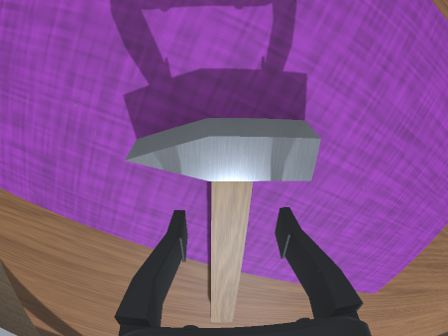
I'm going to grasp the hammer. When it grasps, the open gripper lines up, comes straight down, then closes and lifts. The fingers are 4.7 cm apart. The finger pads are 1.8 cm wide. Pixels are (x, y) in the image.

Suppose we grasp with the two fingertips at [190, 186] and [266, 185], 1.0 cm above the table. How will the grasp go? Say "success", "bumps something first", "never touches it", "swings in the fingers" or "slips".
success
